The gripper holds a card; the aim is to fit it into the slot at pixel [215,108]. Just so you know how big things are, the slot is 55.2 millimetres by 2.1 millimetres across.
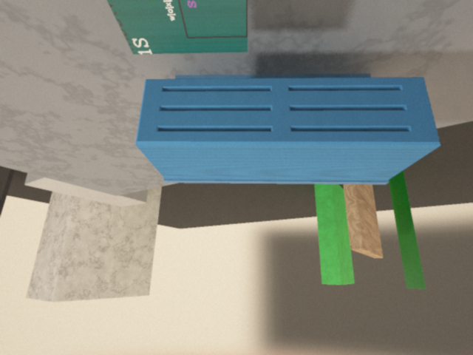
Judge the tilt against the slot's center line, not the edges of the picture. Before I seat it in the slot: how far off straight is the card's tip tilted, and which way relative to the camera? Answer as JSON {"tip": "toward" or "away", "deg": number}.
{"tip": "toward", "deg": 3}
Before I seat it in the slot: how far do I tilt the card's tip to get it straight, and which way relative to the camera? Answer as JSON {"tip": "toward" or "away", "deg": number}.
{"tip": "away", "deg": 3}
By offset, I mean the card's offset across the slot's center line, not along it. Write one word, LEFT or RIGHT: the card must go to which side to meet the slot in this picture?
RIGHT
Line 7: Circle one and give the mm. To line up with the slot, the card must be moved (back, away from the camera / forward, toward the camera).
Forward, toward the camera, 22.4 mm
